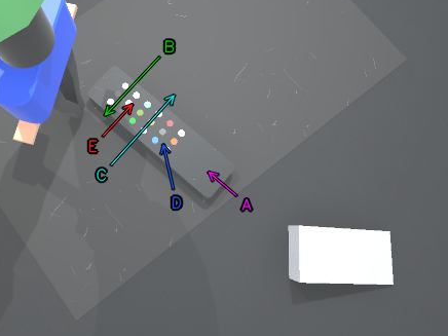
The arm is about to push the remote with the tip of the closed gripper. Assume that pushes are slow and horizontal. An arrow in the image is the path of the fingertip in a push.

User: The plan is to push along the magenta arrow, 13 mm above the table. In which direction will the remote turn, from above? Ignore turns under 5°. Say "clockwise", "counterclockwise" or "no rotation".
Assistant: no rotation
